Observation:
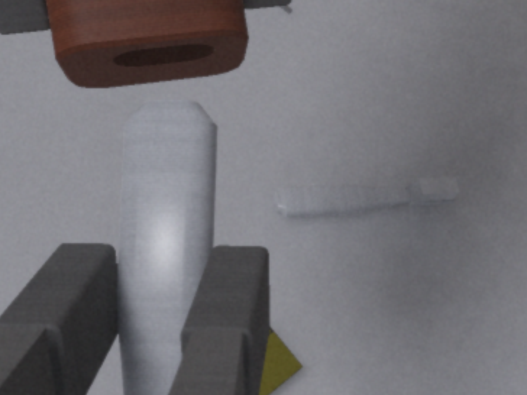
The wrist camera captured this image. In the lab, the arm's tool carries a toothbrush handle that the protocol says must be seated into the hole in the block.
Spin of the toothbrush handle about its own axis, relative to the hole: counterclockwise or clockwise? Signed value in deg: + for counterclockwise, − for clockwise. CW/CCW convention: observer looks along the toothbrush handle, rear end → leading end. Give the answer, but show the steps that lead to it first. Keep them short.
Across its leading end, its midline runs from (145, 104) to (199, 104)
Matched to the hole, that would run from (144, 102) to (200, 106)
So it's rolled about 12° counterclockwise
Final answer: 12

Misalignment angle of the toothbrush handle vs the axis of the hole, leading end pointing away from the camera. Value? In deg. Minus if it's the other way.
5

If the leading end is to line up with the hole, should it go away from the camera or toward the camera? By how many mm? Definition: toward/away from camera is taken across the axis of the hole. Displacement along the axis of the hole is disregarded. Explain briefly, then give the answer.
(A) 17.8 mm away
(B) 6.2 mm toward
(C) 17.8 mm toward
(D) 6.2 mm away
Leading end at (172, 104), hole at (164, 55)
Gap along the axis ≈ 10.6 mm
Pushed straight in, it lands at (163, 45)
Its miss has a component of 9.8 px toward the camera
Scale that way ≈ 1.58 px/mm
Offset = 9.8 / 1.58 = 6.2 mm
Final answer: D

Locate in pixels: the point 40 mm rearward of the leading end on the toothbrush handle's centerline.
(163, 327)

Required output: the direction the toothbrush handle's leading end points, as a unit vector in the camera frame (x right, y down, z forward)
[0.02, -0.99, 0.12]

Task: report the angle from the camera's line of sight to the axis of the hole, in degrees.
74°

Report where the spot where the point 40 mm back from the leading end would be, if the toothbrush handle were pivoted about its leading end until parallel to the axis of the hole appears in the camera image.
(207, 324)
